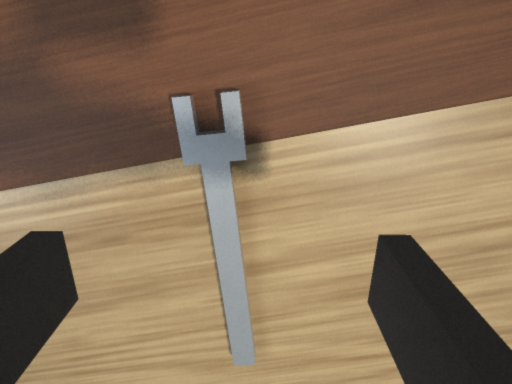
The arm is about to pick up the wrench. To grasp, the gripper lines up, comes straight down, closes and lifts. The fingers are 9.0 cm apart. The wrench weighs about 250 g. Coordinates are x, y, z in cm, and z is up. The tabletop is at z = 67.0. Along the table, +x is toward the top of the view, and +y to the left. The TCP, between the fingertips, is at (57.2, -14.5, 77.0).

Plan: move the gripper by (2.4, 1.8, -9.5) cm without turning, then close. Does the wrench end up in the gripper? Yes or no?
Yes

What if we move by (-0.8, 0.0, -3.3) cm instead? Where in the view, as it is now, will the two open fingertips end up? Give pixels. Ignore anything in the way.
(120, 233) and (341, 236)

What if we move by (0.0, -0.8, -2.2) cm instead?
(126, 228) and (372, 230)

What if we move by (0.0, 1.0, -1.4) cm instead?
(67, 239) and (329, 241)

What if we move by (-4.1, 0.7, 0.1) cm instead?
(78, 364) and (337, 367)

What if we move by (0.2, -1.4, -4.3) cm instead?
(159, 200) and (372, 202)

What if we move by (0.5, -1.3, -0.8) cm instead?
(124, 236) and (404, 239)

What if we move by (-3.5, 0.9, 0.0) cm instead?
(68, 349) and (331, 351)
